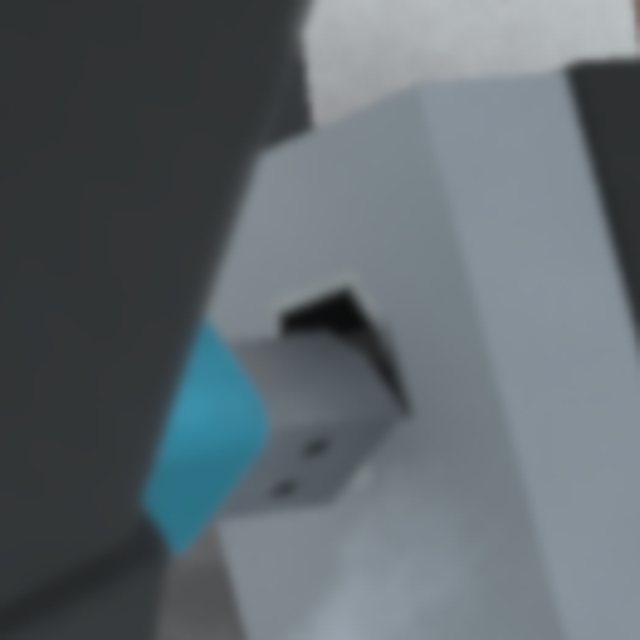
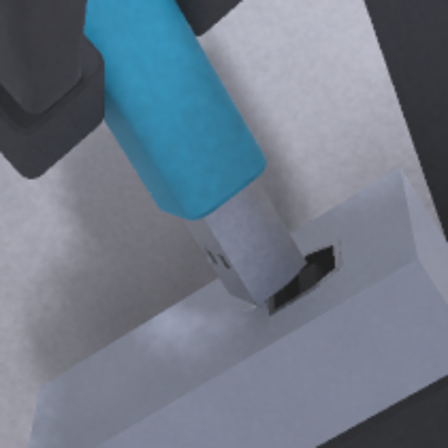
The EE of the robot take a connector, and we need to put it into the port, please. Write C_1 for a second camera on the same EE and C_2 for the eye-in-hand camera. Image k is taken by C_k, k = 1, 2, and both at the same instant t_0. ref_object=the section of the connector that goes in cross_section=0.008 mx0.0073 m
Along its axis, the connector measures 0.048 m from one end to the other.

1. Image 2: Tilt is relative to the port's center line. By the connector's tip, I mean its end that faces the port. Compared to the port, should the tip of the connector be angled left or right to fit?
Right.
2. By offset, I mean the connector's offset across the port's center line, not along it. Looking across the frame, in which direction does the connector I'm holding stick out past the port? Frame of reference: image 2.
To the left.
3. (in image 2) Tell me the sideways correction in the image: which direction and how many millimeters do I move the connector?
Right, 3.3 mm
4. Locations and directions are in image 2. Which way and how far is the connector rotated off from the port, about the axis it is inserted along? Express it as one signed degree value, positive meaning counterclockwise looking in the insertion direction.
+27°
